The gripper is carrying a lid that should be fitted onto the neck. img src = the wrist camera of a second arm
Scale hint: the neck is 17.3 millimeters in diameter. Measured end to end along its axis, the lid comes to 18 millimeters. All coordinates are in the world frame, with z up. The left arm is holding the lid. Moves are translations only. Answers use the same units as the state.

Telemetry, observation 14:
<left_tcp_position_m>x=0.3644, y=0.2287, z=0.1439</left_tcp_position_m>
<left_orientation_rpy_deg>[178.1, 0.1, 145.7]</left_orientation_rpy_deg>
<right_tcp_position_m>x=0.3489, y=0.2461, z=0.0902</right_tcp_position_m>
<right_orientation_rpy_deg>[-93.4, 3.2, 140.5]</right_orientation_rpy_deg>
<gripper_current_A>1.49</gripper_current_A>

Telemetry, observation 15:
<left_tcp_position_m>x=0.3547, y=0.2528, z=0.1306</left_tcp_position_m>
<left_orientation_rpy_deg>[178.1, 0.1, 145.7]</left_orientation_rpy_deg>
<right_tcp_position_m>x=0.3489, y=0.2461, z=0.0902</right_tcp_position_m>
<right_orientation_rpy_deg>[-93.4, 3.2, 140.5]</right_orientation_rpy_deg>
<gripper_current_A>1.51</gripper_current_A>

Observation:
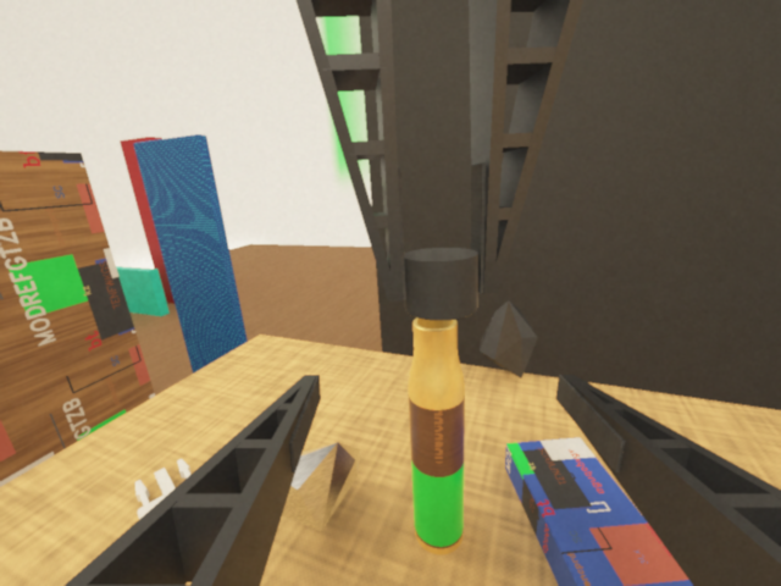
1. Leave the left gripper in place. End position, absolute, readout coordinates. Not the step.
x=0.3547, y=0.2528, z=0.1306
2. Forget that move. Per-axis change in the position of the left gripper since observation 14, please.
x=-0.0097, y=0.0241, z=-0.0133
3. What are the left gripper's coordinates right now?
x=0.3547, y=0.2528, z=0.1306
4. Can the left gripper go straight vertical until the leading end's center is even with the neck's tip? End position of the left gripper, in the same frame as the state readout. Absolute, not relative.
x=0.3547, y=0.2528, z=0.1162
